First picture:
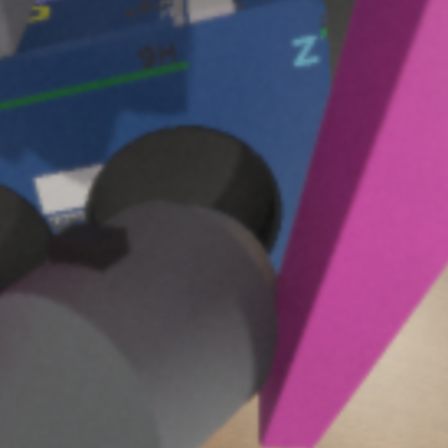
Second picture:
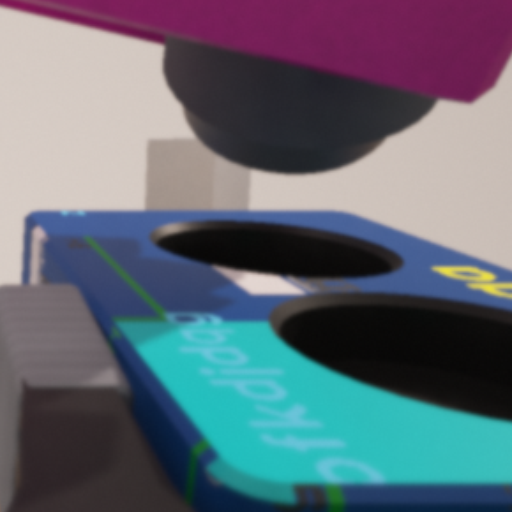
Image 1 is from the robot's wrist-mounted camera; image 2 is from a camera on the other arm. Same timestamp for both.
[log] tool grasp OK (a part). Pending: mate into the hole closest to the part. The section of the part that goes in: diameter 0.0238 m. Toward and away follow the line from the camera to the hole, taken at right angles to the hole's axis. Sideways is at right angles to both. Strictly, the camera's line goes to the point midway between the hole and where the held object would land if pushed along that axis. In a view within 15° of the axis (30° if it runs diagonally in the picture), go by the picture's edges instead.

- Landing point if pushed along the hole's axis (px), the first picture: (204, 223)
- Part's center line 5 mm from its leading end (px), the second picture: (291, 79)
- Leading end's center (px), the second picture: (281, 112)
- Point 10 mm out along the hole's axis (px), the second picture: (279, 167)
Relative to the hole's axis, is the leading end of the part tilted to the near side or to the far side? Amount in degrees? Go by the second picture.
Far side, 34°
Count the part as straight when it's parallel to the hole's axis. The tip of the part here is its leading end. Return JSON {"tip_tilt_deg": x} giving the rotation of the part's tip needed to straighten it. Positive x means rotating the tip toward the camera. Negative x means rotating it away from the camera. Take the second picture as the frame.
{"tip_tilt_deg": 34}
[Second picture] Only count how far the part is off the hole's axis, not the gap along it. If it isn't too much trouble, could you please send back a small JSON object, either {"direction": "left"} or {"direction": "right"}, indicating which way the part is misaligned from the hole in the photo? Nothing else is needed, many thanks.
{"direction": "left"}
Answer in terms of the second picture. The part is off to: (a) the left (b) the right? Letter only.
a
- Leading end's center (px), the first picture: (208, 288)
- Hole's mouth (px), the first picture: (182, 221)
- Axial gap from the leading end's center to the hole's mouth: 0.0165 m
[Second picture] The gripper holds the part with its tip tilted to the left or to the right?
The tip is tilted to the left.
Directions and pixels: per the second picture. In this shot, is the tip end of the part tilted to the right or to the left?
It's tilted to the left.
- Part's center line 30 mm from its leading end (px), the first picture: (75, 396)
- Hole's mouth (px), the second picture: (268, 245)
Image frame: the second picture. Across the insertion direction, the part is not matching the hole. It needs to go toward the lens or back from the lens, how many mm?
Toward the lens, 3.2 mm.
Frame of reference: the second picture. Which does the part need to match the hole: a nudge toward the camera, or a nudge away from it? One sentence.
It needs a nudge toward the camera.
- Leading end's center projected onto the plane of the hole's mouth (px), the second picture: (263, 239)
